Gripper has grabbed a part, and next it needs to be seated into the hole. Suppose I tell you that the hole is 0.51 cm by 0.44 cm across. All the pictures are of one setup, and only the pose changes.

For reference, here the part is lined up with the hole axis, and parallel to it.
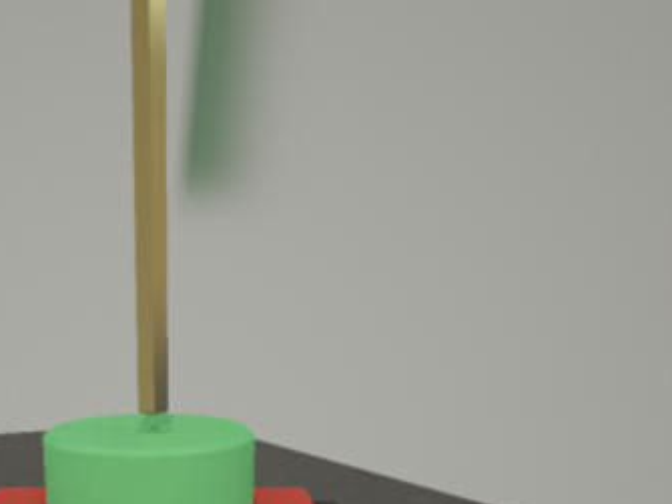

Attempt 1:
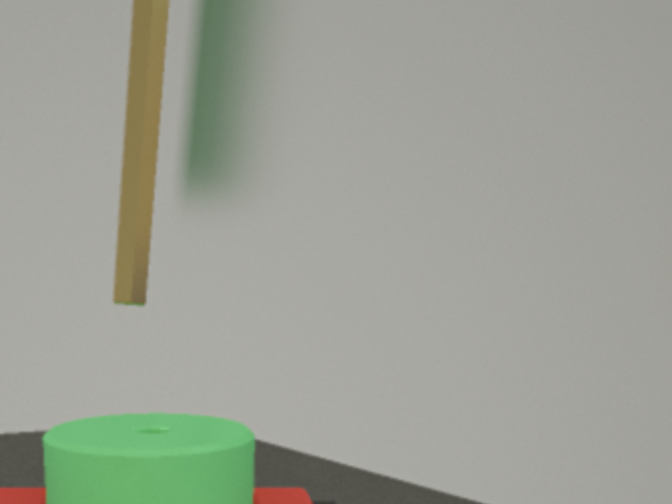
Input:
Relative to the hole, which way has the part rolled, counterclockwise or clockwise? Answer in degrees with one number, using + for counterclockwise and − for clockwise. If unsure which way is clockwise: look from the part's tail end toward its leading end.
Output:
+3
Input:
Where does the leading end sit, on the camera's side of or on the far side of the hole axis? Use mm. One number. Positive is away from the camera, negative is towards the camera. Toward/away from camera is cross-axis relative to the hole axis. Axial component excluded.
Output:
-2.8
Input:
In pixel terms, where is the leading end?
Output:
(128, 305)
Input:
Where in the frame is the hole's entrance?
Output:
(152, 430)

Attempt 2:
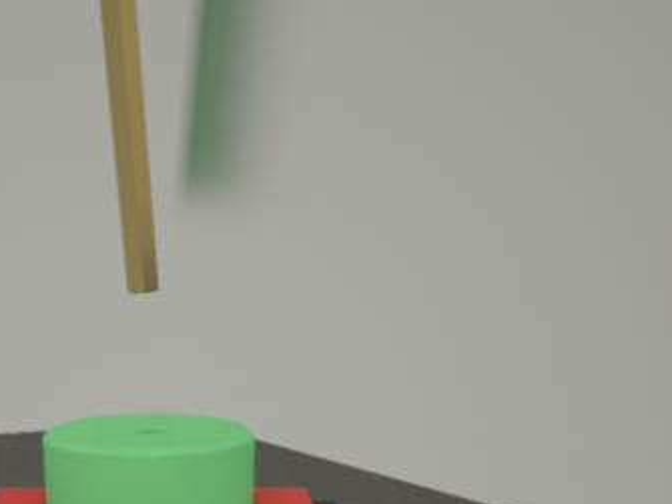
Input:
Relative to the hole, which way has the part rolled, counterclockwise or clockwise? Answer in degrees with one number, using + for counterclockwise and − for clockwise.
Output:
0
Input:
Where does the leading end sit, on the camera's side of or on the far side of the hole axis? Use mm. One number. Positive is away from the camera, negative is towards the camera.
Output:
+0.4
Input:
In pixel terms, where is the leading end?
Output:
(142, 291)
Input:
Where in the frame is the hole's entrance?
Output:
(152, 430)

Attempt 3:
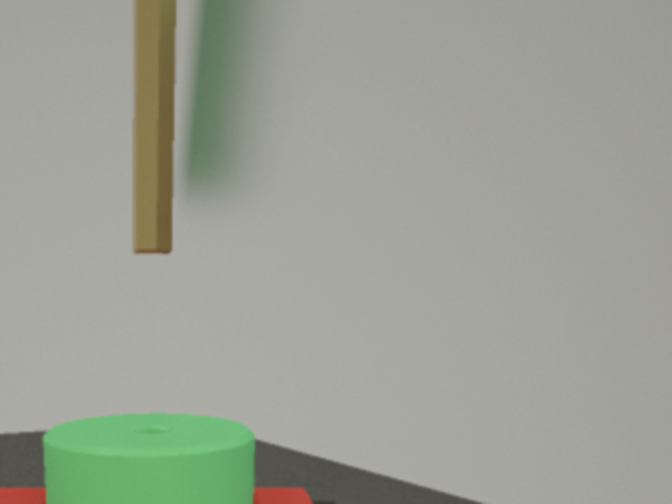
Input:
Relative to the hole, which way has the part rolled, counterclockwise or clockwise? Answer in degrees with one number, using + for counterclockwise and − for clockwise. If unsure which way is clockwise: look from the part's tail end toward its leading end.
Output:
+6
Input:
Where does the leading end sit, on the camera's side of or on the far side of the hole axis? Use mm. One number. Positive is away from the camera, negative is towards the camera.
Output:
-11.6
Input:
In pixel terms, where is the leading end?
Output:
(151, 254)
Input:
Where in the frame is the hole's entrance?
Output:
(152, 430)

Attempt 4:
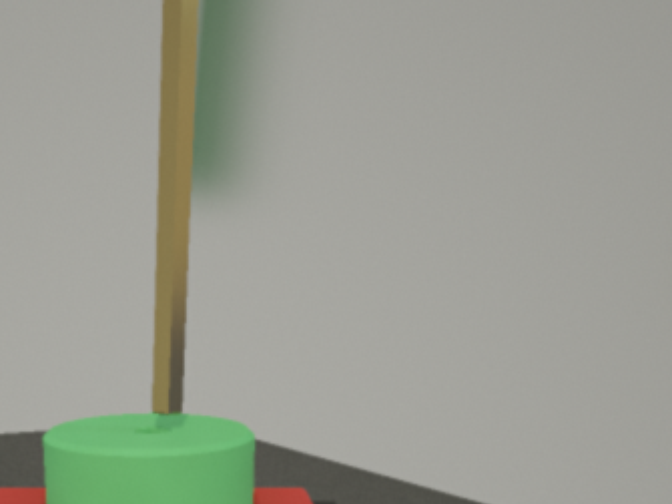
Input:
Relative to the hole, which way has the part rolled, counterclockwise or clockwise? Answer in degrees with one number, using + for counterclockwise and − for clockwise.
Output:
-2
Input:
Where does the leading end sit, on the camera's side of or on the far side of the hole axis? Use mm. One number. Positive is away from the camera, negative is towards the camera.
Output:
-0.9
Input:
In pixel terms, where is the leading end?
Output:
(166, 412)
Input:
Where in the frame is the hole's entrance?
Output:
(152, 430)

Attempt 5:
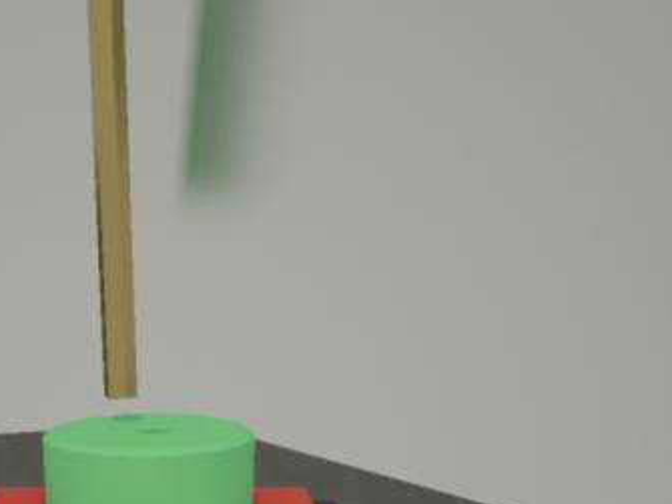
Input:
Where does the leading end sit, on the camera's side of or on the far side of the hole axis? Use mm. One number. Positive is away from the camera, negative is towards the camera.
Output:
+1.2
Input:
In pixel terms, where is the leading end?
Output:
(120, 397)
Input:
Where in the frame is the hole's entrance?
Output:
(152, 430)

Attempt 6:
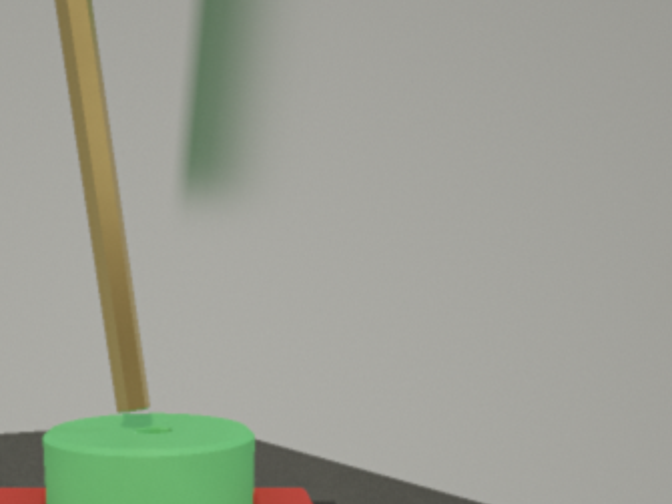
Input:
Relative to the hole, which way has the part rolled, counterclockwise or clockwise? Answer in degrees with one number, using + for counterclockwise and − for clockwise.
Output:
-20
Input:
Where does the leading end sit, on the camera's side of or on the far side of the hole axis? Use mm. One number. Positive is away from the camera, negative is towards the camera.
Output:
-1.1
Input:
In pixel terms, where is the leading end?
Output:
(134, 410)
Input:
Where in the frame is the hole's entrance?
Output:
(152, 430)
